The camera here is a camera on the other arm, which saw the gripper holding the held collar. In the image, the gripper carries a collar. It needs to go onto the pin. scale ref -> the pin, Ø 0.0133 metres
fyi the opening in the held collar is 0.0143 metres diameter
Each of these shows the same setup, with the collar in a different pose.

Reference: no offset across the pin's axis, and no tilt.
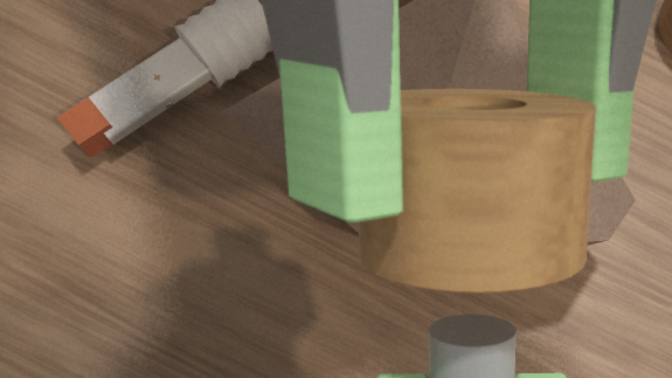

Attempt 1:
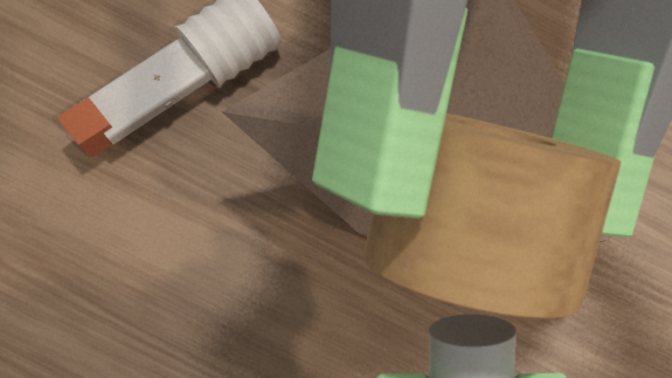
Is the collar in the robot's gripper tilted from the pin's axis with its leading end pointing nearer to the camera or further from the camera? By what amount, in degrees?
Nearer, 5°
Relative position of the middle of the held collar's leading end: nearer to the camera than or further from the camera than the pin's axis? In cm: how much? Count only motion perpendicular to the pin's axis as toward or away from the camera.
Nearer, 0.01 cm
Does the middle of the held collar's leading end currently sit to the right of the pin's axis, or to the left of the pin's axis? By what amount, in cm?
Right, 0.01 cm
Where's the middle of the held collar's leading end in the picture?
(473, 280)
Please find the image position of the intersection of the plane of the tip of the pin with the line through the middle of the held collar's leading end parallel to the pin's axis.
(473, 329)

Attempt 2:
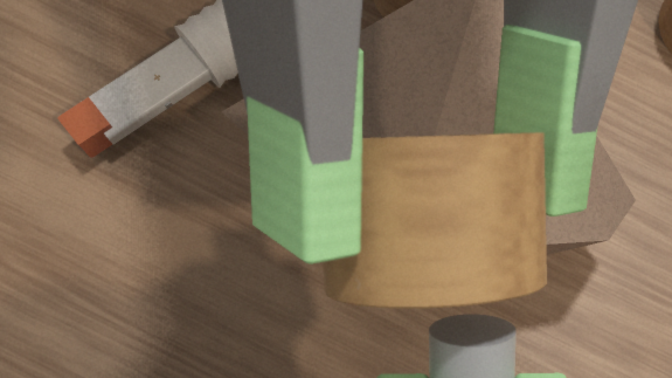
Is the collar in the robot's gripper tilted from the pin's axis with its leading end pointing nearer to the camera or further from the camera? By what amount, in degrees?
Nearer, 9°
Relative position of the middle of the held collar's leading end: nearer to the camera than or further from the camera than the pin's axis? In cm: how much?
Further, 0.11 cm
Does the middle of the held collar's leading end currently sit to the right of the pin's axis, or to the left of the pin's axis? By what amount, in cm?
Left, 0.54 cm
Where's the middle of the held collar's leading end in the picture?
(437, 286)
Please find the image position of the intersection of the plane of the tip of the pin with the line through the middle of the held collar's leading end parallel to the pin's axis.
(437, 326)

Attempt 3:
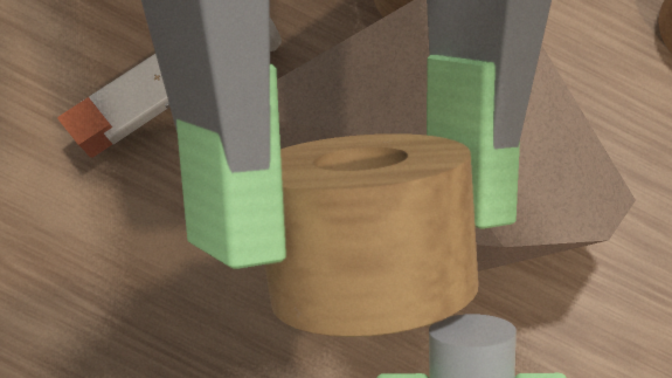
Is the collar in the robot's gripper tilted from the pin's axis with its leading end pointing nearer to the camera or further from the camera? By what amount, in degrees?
Further, 3°
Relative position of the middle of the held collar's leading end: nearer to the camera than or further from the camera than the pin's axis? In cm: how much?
Further, 1.12 cm
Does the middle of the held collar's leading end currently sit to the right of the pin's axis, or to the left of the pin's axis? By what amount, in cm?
Left, 1.49 cm
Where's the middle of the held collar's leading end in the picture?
(376, 293)
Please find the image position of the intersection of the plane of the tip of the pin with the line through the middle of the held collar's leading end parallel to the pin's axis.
(376, 304)

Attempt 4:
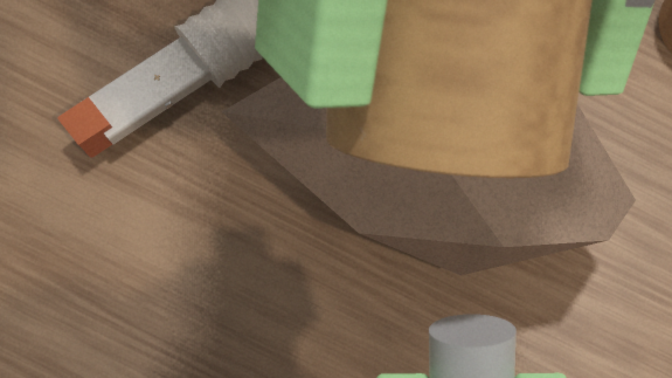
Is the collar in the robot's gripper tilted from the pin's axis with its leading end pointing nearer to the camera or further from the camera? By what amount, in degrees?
Nearer, 1°
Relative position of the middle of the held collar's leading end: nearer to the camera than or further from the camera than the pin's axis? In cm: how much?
Nearer, 0.25 cm
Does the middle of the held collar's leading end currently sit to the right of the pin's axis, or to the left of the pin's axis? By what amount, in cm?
Left, 0.36 cm
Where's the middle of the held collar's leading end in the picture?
(448, 151)
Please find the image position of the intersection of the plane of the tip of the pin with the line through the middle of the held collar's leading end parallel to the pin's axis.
(448, 335)

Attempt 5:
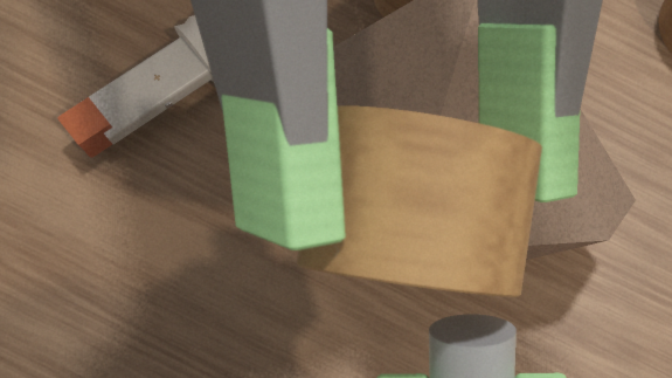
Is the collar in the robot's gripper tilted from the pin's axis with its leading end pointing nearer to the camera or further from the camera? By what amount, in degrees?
Nearer, 17°
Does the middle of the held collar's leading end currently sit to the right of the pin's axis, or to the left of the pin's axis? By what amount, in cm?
Left, 0.93 cm
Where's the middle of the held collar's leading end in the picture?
(410, 280)
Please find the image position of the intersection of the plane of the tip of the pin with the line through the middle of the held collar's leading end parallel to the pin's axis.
(411, 329)

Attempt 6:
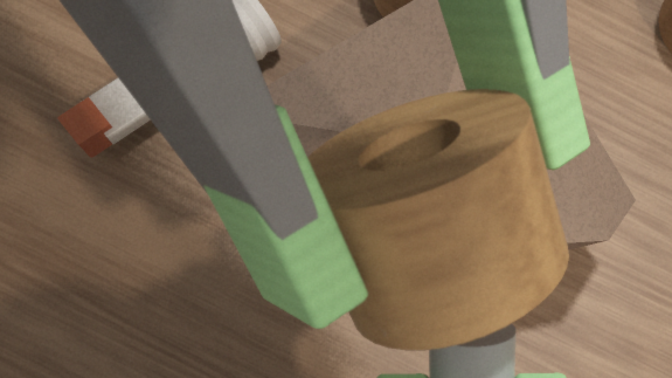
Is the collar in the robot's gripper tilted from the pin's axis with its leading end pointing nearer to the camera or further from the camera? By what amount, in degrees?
Further, 13°
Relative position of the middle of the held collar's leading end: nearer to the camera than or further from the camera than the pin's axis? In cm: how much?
Nearer, 0.17 cm
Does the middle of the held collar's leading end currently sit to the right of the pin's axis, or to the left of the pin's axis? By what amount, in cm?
Left, 0.20 cm
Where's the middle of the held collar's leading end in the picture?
(459, 280)
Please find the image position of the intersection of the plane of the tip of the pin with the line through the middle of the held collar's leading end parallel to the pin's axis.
(459, 333)

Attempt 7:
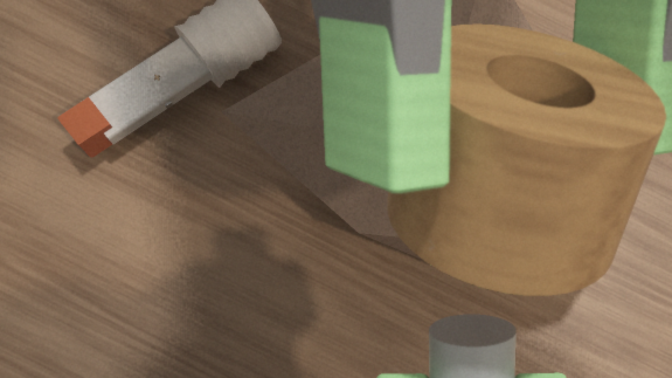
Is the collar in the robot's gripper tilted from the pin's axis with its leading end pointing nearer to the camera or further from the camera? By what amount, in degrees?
Further, 18°
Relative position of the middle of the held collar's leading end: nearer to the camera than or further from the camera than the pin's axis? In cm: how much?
Nearer, 0.20 cm
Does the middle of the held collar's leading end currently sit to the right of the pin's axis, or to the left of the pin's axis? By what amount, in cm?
Right, 0.41 cm
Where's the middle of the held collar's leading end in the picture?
(502, 224)
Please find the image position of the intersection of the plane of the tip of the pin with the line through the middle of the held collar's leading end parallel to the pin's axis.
(499, 335)
